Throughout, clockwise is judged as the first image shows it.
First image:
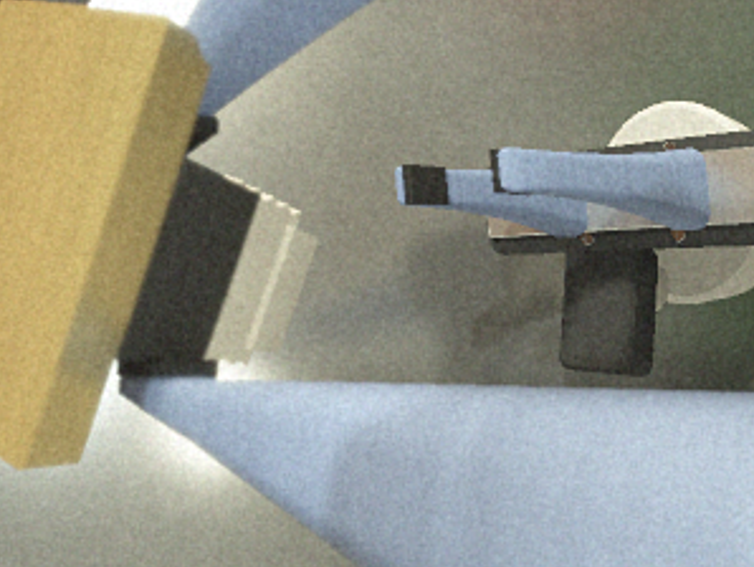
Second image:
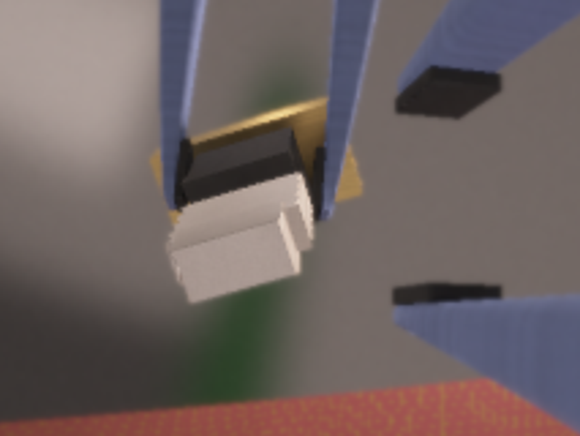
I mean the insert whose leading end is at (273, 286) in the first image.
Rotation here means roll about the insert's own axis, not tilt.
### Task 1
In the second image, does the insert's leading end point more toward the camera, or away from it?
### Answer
toward

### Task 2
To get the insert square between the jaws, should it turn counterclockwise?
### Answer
yes

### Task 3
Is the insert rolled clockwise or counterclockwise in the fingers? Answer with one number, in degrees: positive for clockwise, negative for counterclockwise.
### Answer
21
